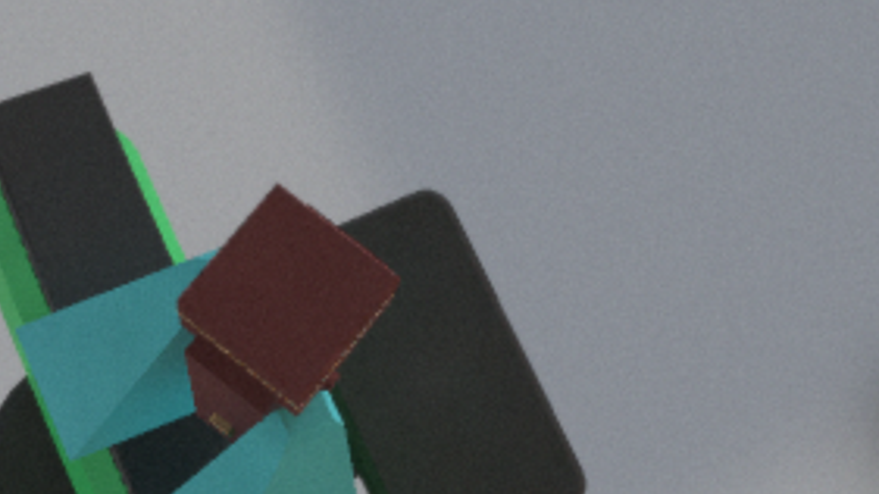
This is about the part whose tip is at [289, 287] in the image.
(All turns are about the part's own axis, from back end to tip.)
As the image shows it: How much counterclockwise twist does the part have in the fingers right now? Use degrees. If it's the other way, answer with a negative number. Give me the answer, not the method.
27
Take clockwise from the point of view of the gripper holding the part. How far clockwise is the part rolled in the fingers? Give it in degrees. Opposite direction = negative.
27
